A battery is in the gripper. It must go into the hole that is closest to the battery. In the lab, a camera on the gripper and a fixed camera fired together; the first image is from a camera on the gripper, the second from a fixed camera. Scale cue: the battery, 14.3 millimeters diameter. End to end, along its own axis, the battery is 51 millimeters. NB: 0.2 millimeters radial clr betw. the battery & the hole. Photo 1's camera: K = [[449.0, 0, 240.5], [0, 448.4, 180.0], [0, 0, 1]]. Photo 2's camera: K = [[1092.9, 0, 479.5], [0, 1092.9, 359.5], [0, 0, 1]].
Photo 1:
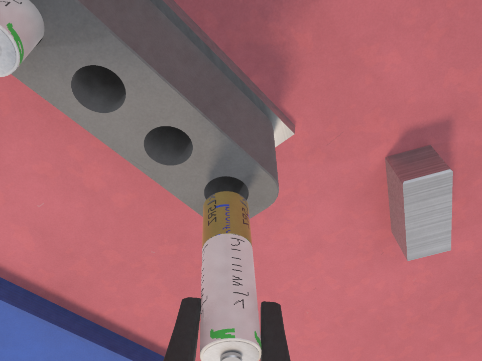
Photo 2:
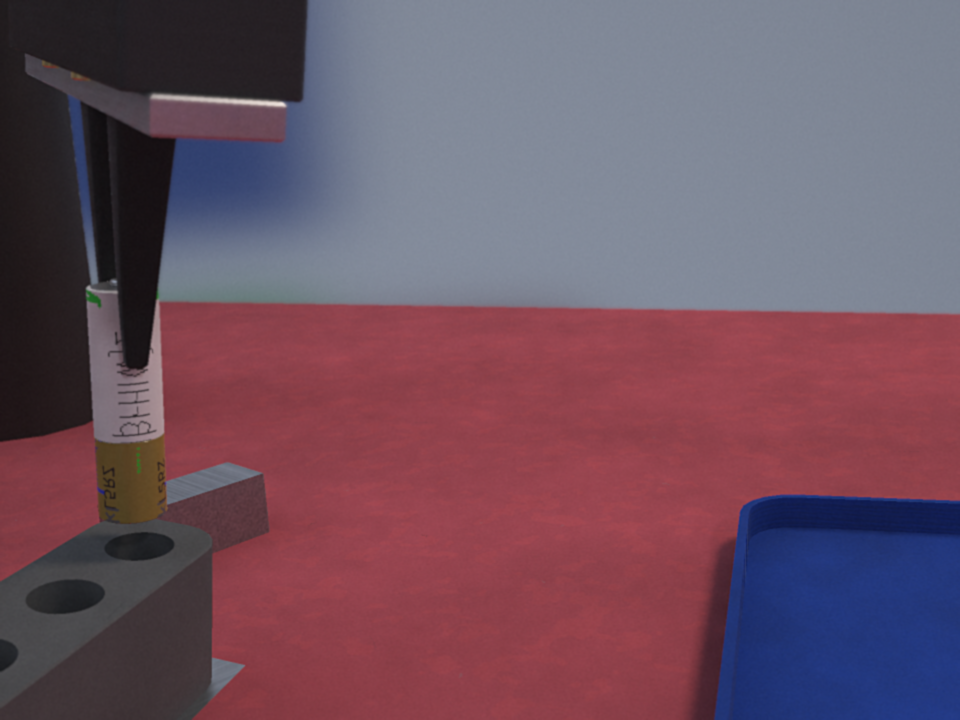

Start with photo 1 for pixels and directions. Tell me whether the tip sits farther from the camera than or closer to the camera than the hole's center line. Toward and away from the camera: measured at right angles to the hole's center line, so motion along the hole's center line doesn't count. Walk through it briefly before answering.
Photo 1: tip at [225, 207], hole at [226, 193]
Photo 2: tip at [133, 512], hole at [139, 546]
Let g be the gap along the axis, d the offset away from photo 1's camera, and s the offset to the right in photo 1
s ≈ 0.0 mm
In photo 1 it looks 4.5 mm out along the axis: 0.67 g + 0.74 d = 4.5
In photo 2 it looks -1.3 mm across the axis (right is positive): 0.98 d - 0.21 s = -1.3
Solving: g = 8.2 mm, d = -1.3 mm
Final answer: Closer
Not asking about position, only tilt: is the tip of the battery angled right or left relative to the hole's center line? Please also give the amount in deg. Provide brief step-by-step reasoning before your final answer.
Tip at [225, 207]
30 mm back along its center line: [228, 285]
If it were straight, that would be at [222, 286]
The difference has a component of 5.7 px right
At about 3.8 px/mm, that's 5.7 / 3.8 = 1.5 mm
Its tail end leans asin(1.5 / 30) = 3° that way, so its tip points left
Final answer: Left, 3 degrees
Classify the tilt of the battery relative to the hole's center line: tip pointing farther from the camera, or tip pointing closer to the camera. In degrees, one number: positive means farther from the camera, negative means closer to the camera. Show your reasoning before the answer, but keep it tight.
If it were straight, the battery would be seen about 44° from end-on
It's seen about 43° from end-on
Its tail end leans 44 - 43 = 1° closer to the camera, so its tip points farther from the camera
Final answer: +1
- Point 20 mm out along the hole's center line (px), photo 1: [224, 238]
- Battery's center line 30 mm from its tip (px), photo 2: [126, 379]
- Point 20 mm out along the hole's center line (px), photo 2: [138, 460]
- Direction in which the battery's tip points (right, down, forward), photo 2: [-0.03, 0.97, 0.22]
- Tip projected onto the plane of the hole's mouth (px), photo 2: [133, 546]
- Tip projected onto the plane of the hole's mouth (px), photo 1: [226, 190]
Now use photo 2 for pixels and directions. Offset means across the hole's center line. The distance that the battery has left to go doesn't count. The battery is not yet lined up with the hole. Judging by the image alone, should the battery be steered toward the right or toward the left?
Toward the right
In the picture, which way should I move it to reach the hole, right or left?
right
